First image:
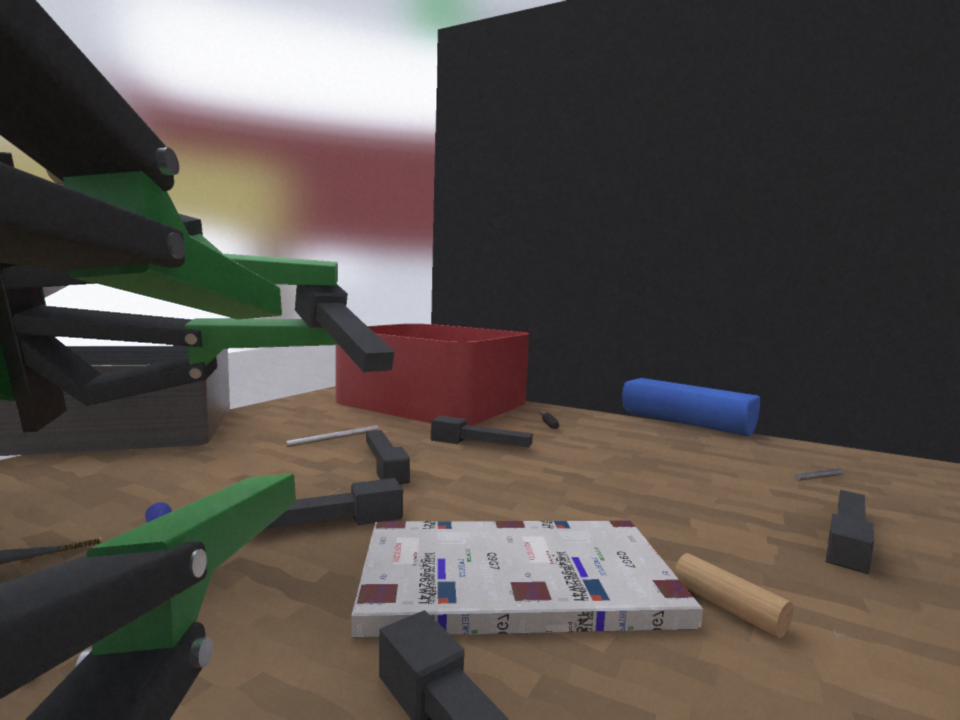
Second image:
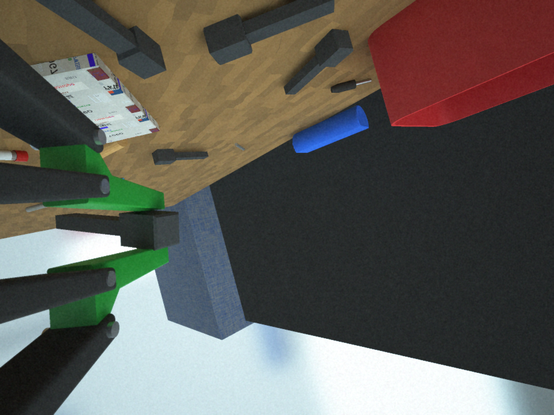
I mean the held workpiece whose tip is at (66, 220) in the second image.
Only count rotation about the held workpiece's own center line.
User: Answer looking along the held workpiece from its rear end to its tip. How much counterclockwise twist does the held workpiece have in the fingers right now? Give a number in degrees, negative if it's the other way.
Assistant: 5
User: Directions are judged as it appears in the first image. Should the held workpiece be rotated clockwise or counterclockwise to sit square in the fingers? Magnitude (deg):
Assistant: 5° counterclockwise
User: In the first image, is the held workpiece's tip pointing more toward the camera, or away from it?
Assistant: Toward
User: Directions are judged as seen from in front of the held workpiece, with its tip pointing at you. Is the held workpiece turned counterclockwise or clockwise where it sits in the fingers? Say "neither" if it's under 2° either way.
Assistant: Clockwise
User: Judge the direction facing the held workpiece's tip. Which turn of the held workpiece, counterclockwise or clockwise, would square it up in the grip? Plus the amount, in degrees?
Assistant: 5° counterclockwise
